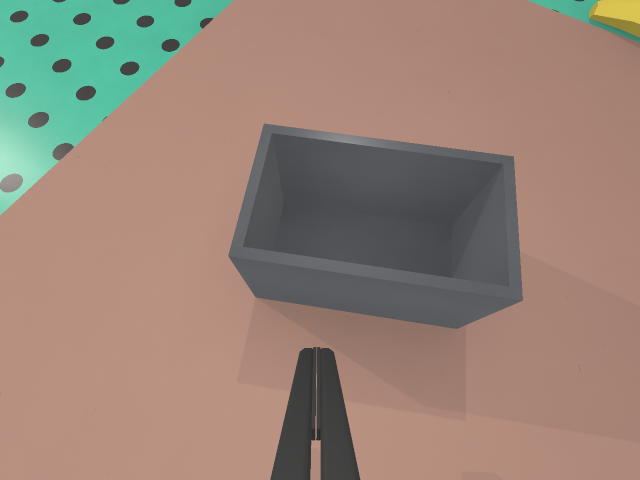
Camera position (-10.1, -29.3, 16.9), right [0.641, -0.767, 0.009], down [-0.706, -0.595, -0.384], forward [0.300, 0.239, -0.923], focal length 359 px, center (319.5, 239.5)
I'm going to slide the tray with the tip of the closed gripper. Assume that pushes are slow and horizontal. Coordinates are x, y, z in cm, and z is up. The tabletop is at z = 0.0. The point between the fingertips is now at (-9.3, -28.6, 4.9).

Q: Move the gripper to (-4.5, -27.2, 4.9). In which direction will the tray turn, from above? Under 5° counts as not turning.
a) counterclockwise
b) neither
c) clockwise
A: b
